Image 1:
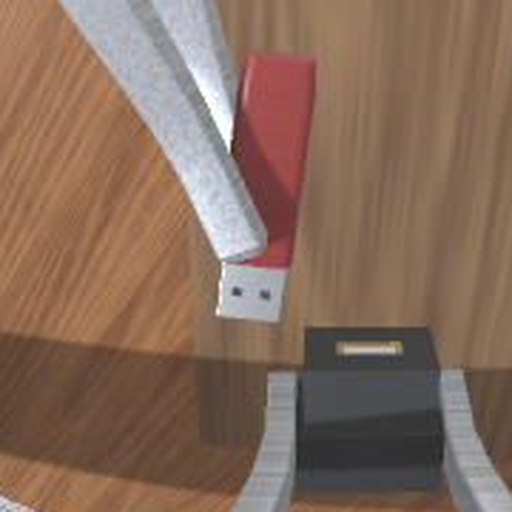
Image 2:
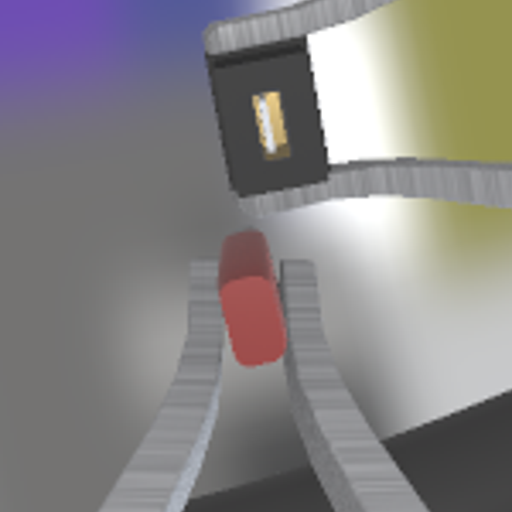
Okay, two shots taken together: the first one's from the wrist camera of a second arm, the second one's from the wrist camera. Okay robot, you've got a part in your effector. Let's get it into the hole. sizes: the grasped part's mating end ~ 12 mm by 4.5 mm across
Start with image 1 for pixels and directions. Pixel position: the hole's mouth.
(369, 348)

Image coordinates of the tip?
(248, 314)

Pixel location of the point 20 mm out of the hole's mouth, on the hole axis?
(372, 249)

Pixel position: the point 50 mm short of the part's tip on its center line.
(280, 61)

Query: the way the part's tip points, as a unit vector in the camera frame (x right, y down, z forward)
[-0.14, 0.96, 0.24]

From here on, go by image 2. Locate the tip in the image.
(249, 258)

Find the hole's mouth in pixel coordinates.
(272, 126)

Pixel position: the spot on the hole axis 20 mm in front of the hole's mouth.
(278, 148)

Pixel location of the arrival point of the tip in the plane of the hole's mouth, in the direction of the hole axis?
(249, 253)

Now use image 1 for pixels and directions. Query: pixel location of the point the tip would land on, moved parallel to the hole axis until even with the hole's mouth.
(248, 327)

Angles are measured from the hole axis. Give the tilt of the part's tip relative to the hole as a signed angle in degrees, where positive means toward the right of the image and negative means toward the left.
-8°

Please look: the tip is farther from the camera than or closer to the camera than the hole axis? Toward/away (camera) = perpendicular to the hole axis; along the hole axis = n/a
Farther

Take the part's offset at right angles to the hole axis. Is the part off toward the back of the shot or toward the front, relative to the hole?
Toward the back

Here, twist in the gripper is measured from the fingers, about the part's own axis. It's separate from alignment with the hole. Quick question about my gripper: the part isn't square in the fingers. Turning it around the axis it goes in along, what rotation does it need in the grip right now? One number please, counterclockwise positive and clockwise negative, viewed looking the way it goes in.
-15°

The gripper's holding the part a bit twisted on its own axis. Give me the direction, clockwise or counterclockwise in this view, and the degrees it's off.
Counterclockwise, 15°
